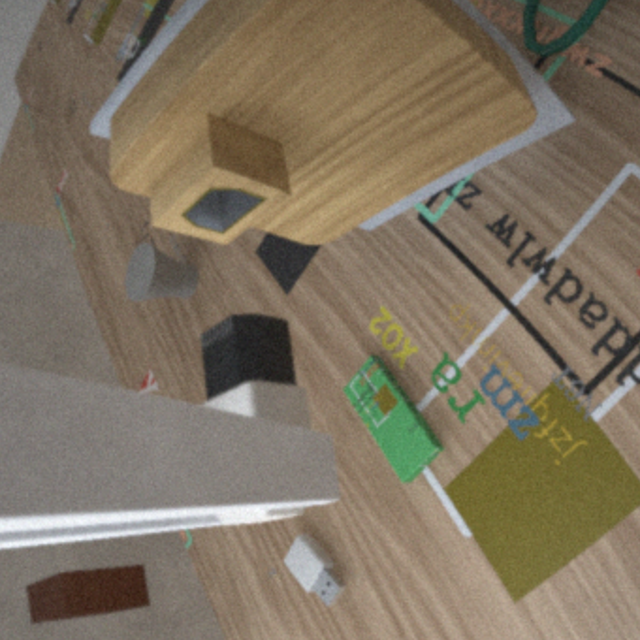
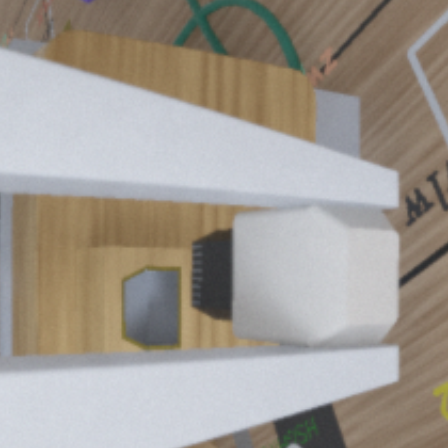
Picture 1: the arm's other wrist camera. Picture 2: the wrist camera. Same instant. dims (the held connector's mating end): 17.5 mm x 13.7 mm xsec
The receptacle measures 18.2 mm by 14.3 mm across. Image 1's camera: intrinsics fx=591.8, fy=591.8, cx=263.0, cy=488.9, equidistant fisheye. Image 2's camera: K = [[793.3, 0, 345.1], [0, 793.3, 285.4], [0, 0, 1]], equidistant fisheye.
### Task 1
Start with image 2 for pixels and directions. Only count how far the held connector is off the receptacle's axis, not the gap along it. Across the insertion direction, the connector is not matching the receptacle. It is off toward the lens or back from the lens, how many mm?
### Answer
Toward the lens, 5.0 mm.
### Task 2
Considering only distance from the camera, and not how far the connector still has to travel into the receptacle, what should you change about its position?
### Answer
Move it farther from the camera
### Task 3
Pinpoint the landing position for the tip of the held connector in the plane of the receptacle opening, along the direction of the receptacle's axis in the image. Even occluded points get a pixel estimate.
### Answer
(133, 276)
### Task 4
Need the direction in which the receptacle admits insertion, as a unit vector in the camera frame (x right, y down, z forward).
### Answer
[-0.65, 0.00, 0.76]
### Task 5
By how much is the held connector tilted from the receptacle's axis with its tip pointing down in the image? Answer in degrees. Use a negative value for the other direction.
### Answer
-1
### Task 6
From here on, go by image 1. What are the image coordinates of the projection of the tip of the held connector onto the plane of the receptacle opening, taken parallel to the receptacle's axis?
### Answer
(222, 189)
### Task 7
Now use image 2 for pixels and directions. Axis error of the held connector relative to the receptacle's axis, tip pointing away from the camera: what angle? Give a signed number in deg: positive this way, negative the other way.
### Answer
0
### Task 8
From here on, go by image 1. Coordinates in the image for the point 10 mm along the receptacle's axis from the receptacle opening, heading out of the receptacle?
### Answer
(224, 240)
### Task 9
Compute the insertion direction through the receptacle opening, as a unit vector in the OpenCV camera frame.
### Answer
[-0.13, -0.98, 0.12]
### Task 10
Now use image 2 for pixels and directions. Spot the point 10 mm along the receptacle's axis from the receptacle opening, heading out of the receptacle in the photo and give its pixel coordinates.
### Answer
(171, 309)
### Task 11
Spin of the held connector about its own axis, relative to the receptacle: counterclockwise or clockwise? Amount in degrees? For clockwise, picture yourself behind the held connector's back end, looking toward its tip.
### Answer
0°
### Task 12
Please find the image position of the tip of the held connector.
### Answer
(220, 274)
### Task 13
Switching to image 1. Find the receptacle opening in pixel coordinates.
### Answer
(220, 209)
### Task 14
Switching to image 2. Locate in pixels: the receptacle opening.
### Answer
(151, 308)
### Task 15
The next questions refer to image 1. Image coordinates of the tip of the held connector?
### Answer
(240, 328)
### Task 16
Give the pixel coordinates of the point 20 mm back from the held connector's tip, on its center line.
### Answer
(250, 412)
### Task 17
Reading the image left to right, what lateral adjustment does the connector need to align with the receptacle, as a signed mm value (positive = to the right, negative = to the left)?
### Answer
-1.1 mm
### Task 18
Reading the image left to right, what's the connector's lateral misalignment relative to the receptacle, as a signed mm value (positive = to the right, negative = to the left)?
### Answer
+1.1 mm
